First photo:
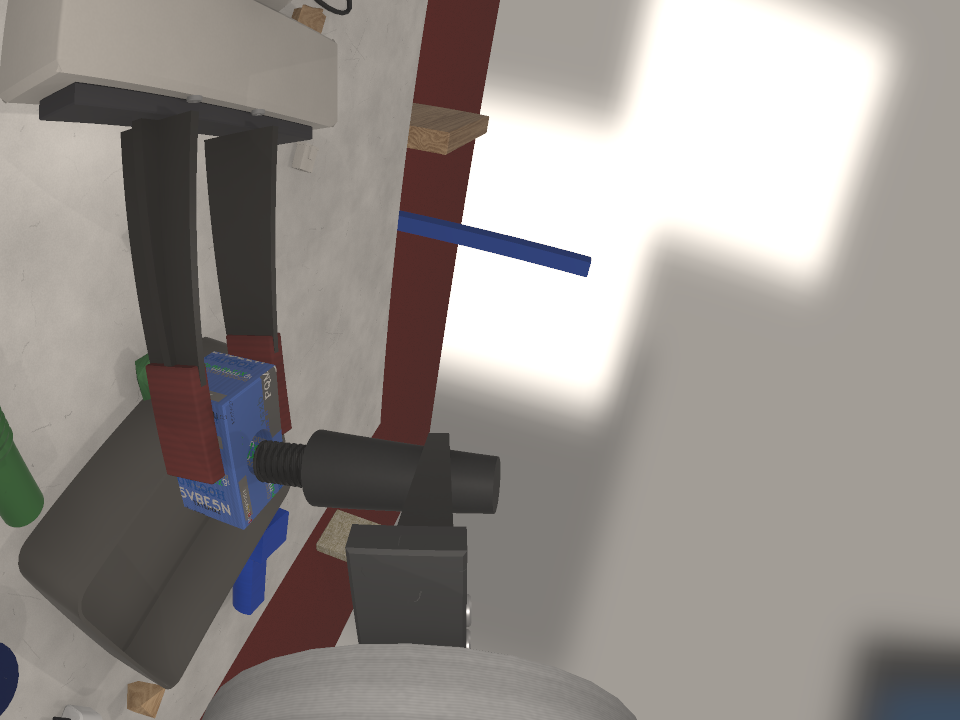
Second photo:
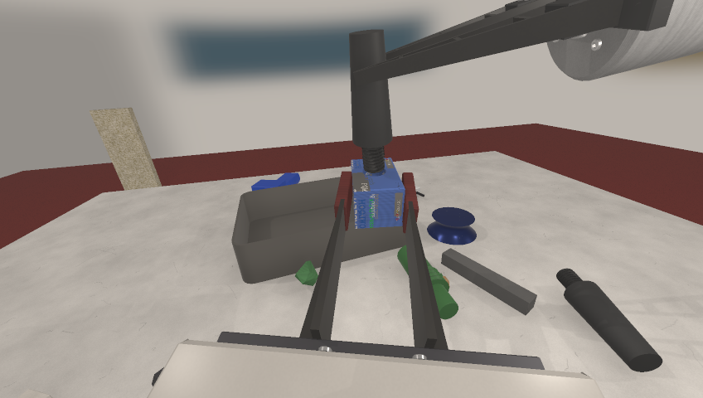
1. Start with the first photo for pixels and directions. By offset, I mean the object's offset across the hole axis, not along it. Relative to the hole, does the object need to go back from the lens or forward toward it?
Forward toward the lens, 1.9 mm.
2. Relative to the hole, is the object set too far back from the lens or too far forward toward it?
Too far back from the lens, 1.9 mm.
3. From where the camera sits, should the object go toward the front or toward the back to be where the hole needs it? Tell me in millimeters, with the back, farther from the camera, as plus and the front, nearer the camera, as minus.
-1.9 mm
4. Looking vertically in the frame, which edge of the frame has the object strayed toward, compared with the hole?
The bottom edge
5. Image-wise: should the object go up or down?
Up
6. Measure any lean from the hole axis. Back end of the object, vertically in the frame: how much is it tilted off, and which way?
8°, up
